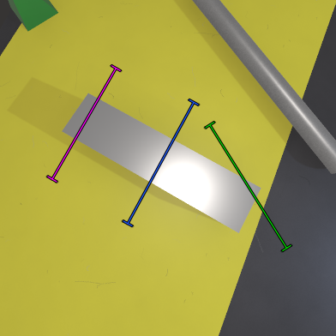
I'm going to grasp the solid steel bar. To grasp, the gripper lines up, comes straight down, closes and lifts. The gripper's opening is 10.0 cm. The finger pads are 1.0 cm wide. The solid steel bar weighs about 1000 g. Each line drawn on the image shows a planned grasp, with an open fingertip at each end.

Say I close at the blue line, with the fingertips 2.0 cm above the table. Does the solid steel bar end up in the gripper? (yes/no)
yes
